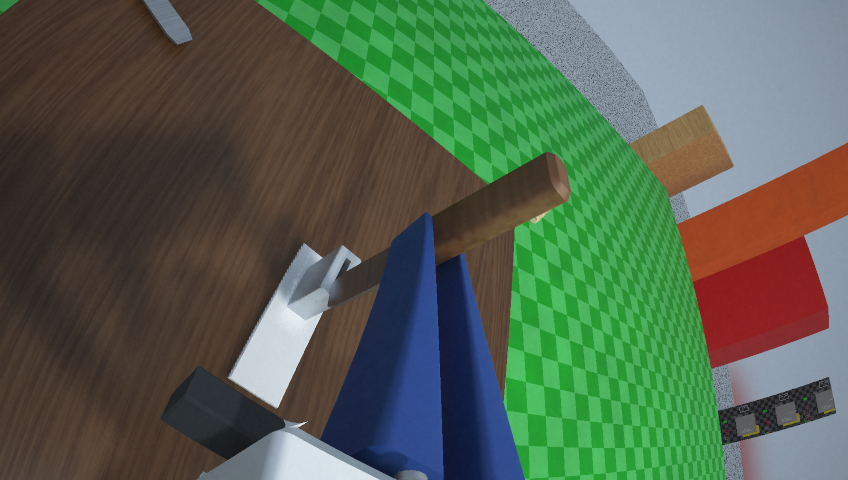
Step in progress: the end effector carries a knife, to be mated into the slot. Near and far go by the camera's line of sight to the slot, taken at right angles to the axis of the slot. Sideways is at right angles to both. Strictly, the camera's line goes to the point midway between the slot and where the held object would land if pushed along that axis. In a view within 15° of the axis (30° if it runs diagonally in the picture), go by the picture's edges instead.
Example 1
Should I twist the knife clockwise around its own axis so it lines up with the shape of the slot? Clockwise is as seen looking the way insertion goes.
yes
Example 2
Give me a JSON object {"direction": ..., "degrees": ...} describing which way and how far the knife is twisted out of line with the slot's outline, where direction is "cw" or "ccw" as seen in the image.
{"direction": "ccw", "degrees": 12}
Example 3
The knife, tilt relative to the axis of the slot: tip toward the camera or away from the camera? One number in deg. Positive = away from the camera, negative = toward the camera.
-5
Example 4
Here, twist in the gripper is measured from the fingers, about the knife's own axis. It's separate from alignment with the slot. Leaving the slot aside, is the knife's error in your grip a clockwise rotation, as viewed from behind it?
No
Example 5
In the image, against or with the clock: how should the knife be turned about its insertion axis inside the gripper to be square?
with the clock
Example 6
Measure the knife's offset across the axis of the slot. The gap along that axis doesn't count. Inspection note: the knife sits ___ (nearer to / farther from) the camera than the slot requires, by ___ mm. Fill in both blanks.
Nearer to, 12.2 mm
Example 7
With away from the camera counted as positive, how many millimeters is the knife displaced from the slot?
-12.2 mm
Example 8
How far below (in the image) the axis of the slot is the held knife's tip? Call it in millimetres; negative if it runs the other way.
6.0
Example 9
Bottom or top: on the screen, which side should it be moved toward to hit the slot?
top
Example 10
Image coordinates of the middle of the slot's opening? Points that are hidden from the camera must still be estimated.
(342,272)
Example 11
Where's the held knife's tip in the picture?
(330,295)
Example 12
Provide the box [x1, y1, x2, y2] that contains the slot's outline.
[332, 257, 351, 288]
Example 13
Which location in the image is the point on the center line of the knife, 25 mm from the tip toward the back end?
(368,275)
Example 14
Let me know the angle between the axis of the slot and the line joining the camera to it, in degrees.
39
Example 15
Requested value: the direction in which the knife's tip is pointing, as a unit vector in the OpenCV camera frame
[-0.72, 0.39, 0.57]
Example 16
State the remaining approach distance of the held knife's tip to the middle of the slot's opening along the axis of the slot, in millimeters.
0.6 mm
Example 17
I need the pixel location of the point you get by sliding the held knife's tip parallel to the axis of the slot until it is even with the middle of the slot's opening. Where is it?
(329,296)
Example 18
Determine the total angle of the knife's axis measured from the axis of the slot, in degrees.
5
